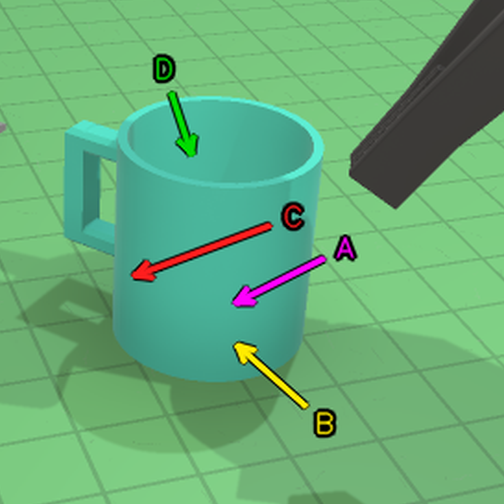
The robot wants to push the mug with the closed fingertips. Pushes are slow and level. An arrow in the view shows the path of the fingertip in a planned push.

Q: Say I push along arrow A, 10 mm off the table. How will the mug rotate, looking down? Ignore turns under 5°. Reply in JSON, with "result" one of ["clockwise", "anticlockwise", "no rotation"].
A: {"result": "clockwise"}

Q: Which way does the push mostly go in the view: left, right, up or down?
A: left

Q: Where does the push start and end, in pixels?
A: From [322, 259] to [236, 302]
